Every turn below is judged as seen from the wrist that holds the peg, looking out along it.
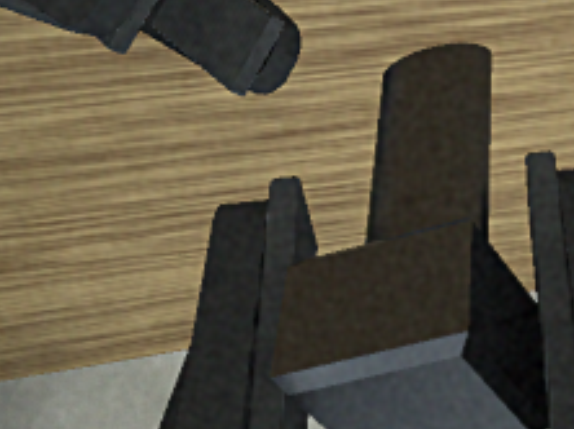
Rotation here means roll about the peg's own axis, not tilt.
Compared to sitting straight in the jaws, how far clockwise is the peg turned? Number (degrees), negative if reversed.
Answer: -20

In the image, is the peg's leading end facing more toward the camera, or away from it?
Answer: away
